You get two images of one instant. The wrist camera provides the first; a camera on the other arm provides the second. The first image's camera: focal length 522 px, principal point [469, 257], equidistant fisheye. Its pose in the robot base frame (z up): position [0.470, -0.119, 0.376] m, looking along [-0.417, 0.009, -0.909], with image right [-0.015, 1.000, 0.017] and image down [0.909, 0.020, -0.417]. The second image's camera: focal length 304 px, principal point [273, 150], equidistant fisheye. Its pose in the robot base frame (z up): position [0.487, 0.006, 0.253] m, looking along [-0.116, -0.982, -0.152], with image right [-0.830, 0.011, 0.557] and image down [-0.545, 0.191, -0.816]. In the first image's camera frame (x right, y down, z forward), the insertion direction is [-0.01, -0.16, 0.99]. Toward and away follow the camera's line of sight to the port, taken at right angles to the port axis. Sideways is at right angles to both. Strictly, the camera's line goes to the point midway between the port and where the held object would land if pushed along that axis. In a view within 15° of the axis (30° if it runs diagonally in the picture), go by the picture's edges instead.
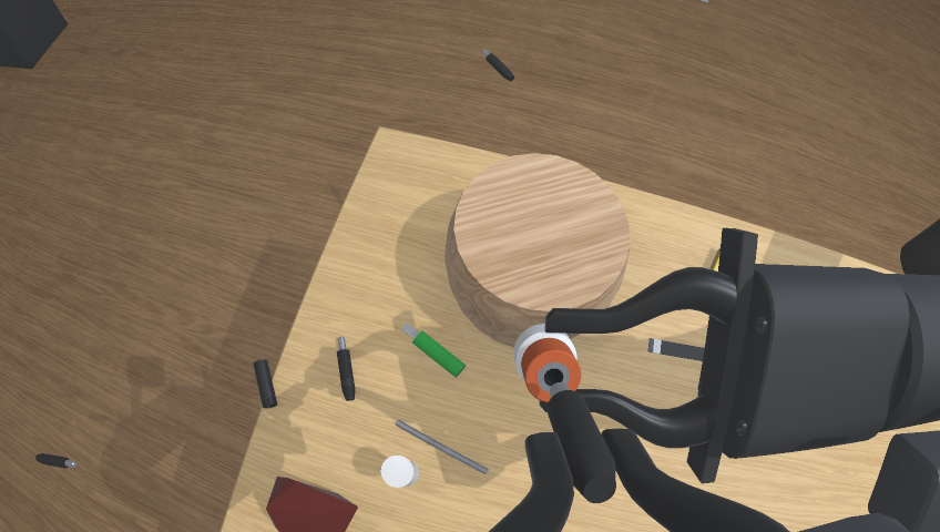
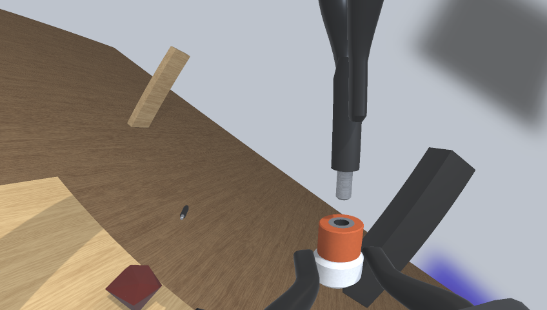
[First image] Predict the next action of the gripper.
It's lined up and straight, so guide it straight in.
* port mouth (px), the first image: [553, 377]
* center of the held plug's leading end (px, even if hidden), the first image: [558, 390]
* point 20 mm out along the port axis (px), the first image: [565, 407]
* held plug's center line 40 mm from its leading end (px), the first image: [590, 467]
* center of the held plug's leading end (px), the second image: [343, 198]
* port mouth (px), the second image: [341, 222]
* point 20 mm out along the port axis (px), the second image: [345, 169]
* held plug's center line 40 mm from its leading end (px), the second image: [348, 82]
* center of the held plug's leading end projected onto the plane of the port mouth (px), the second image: [341, 222]
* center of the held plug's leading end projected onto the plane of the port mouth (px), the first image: [553, 377]
